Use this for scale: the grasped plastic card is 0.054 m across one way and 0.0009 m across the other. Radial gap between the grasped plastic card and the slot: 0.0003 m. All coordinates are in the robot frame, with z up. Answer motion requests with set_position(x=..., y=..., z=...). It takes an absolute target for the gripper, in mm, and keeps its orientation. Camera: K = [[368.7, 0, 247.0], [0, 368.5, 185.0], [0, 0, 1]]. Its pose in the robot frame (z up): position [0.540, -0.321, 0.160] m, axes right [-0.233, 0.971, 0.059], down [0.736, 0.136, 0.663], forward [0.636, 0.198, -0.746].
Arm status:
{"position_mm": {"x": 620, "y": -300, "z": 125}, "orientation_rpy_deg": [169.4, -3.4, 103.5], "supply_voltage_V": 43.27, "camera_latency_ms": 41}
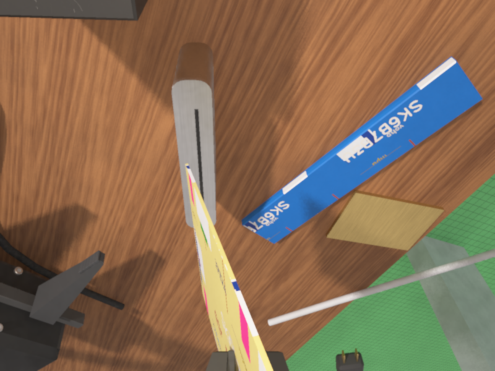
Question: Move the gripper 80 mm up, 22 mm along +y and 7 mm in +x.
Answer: set_position(x=627, y=-278, z=205)
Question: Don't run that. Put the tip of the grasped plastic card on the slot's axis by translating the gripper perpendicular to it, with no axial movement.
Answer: set_position(x=620, y=-300, z=125)
